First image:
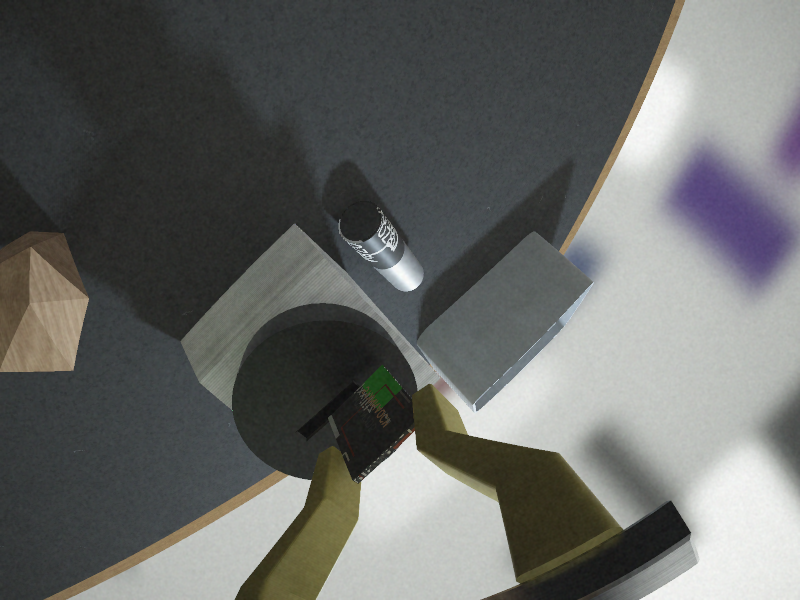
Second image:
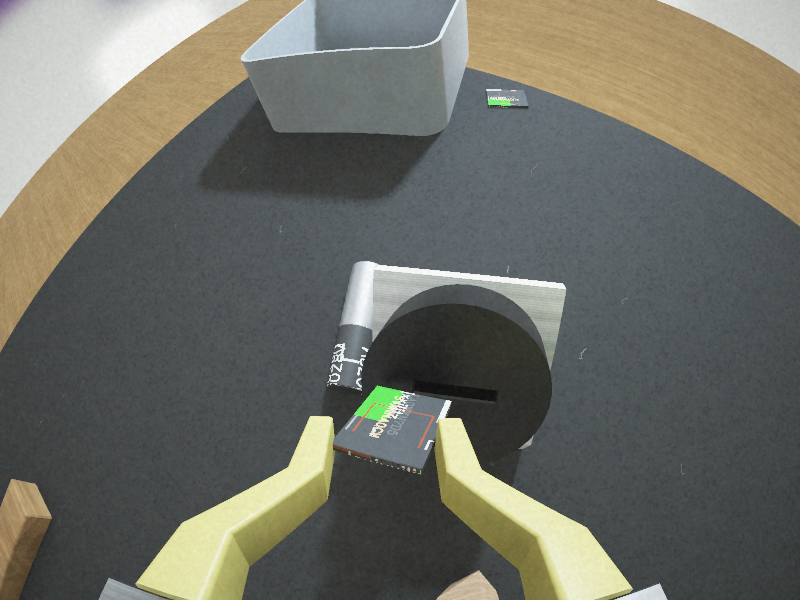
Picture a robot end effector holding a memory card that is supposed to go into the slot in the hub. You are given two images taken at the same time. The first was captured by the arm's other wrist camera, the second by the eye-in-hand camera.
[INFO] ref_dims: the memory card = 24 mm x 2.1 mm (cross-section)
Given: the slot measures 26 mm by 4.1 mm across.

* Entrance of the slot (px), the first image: (329, 412)
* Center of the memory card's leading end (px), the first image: (356, 393)
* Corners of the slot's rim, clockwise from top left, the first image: (297, 432), (353, 383), (362, 390), (306, 439)
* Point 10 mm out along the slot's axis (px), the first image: (332, 429)
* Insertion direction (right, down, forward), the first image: [-0.24, -0.23, 0.94]
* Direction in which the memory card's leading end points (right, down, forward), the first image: [-0.34, -0.18, 0.92]
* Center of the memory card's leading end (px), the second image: (413, 396)
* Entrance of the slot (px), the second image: (454, 392)
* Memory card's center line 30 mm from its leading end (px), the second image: (377, 454)
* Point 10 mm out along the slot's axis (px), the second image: (450, 410)
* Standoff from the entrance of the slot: 4.3 mm
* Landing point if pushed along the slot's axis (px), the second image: (416, 388)
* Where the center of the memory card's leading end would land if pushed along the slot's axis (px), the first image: (354, 387)
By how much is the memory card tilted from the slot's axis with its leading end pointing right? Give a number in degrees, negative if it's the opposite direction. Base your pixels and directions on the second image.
6
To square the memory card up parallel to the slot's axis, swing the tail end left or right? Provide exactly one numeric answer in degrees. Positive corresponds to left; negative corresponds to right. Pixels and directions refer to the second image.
-6
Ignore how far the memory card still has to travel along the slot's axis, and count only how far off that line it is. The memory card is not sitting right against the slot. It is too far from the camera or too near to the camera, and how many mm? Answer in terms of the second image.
Too far from the camera, by 2.5 mm.
